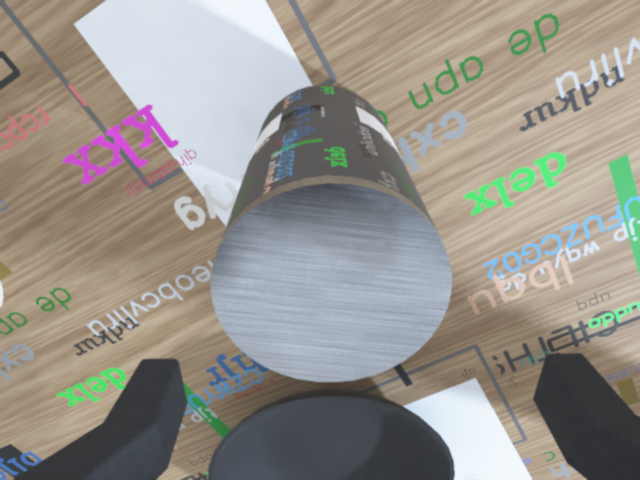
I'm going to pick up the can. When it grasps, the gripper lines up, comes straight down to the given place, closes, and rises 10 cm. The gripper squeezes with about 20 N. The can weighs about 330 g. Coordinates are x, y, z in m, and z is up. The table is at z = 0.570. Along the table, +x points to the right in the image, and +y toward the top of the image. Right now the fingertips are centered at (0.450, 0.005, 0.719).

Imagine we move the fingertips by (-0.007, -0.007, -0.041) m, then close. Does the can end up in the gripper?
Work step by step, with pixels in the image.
Open fingertips: (194, 302) and (455, 298)
Their height above the table: 0.108 m
Way in: clear.
The fingers overlap it by 0.014 m from their tips.
Width at the pads: 0.064 m
Once gripped, the pads press on it about 10° from head-on.
Weight: about 330 g
Center of mass: (326, 202), 0.012 m horizontally from the middle of where it's gripped
The pads can hold that.
Answer: Yes.
